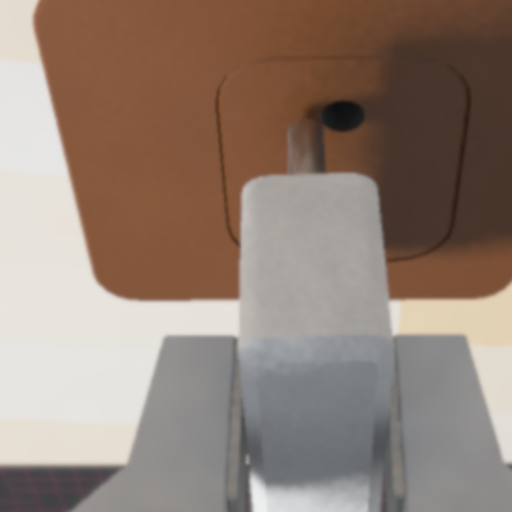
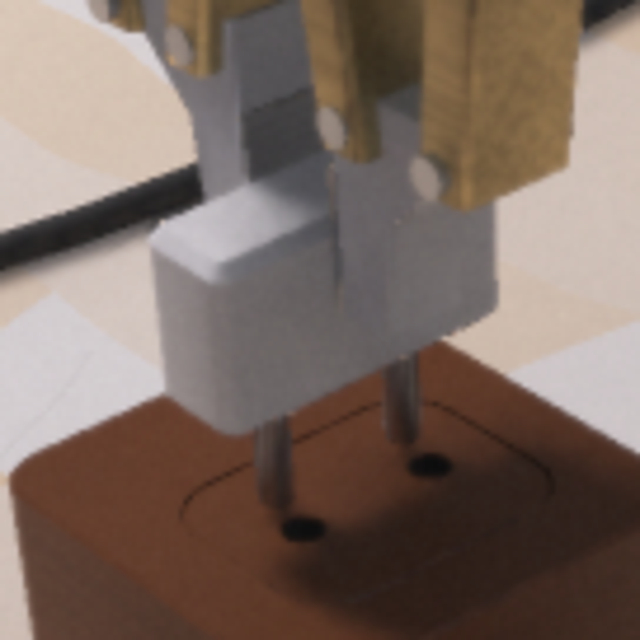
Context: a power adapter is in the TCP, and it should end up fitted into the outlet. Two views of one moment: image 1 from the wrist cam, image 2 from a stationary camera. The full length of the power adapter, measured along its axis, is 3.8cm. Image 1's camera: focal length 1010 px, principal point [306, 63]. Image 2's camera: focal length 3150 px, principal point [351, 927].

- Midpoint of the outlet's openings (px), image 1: [341, 168]
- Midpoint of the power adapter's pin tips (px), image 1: [306, 180]
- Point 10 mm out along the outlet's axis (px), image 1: [343, 228]
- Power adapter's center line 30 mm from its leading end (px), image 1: [314, 390]
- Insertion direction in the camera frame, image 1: [0.00, -0.66, 0.75]
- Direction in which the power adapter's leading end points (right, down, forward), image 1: [-0.03, -0.67, 0.75]
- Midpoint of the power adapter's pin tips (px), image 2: [341, 469]
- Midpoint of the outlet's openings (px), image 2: [367, 497]
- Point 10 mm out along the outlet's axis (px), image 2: [362, 424]
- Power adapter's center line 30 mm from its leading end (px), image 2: [327, 245]
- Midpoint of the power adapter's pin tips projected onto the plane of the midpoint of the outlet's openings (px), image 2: [342, 482]
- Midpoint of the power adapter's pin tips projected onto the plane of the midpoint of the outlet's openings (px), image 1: [306, 169]
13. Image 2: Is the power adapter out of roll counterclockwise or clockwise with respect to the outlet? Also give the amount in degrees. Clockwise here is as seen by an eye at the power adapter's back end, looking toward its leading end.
0°
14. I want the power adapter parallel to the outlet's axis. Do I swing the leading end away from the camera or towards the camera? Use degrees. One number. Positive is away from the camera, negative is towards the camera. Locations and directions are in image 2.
-2
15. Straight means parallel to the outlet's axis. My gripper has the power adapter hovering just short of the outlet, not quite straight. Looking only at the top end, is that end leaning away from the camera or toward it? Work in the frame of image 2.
Toward the camera.
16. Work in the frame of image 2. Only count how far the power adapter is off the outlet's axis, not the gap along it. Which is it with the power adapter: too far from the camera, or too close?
Too far from the camera, 3.6 mm.
